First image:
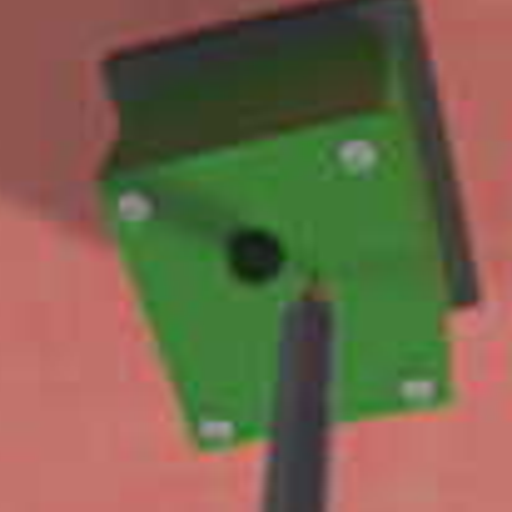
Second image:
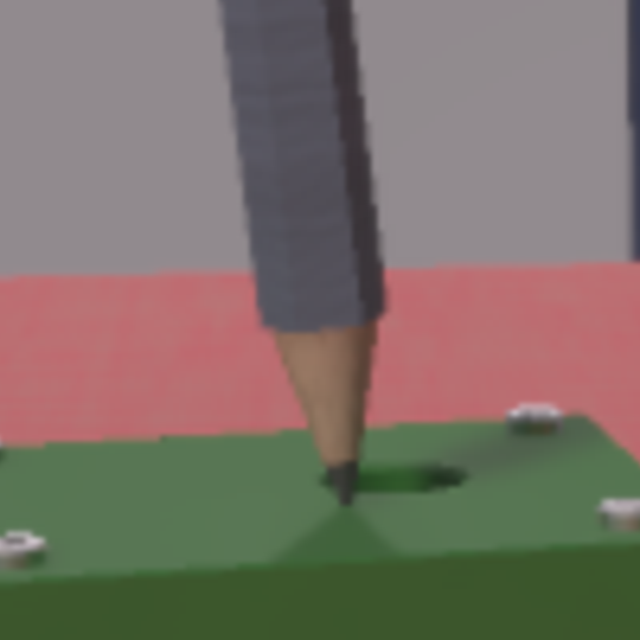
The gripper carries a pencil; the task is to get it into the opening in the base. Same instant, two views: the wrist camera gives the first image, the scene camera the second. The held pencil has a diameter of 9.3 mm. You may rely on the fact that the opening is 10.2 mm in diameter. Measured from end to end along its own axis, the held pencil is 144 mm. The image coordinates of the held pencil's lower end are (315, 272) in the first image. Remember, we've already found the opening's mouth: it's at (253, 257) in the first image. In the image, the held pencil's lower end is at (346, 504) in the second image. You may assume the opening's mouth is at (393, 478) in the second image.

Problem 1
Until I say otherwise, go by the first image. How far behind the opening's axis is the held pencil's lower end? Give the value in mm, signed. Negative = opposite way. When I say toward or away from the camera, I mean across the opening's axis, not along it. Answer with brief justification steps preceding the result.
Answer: The first image: leading end at (315, 272), opening at (253, 257)
The second image: leading end at (346, 504), opening at (393, 478)
Let g be the gap along the axis, d the offset away from the first image's camera, and s the offset to the right in the first image
s ≈ 10.2 mm
In the first image it looks 0.4 mm out along the axis: 0.46 g + 0.88 d - 0.05 s = 0.4
In the second image it looks -1.8 mm out along the axis: 0.98 g + 0.05 d - 0.2 s = -1.8
Solving: g = 0.2 mm, d = 0.9 mm
=> 0.9
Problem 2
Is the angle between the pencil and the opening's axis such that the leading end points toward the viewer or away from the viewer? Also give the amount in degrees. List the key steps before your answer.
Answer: If it were straight, the pencil would be seen about 28° from end-on
It's seen about 33° from end-on
Its tail end leans 33 - 28 = 5° away from the viewer, so its leading end points toward the viewer
=> 5° toward
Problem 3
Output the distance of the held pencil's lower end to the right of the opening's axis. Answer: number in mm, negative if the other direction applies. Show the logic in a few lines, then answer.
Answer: Leading end at (315, 272), opening at (253, 257)
Gap along the axis ≈ 0.2 mm
Pushed straight in, it lands at (315, 272)
Its miss has a component of 63.5 px to the right
Scale that way ≈ 6.25 px/mm
Offset = 63.5 / 6.25 = 10.2 mm
=> 10.2
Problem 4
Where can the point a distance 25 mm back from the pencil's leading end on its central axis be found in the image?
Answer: (307, 366)
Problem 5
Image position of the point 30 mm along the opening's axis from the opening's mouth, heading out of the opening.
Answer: (233, 355)
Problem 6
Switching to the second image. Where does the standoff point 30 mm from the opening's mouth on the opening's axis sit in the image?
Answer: (381, 73)
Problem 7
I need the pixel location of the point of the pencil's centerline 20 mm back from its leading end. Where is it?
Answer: (313, 230)
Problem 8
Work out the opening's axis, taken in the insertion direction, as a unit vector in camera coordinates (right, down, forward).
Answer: [0.01, 0.97, 0.25]
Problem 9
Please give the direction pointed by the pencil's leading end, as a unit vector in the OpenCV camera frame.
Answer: [0.09, 0.96, 0.26]
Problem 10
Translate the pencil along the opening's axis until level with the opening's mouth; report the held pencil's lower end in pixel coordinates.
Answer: (346, 506)
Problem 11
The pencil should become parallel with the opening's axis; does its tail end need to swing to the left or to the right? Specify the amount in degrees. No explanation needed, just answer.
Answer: 5° right
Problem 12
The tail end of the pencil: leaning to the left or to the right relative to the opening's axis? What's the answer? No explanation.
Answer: Left
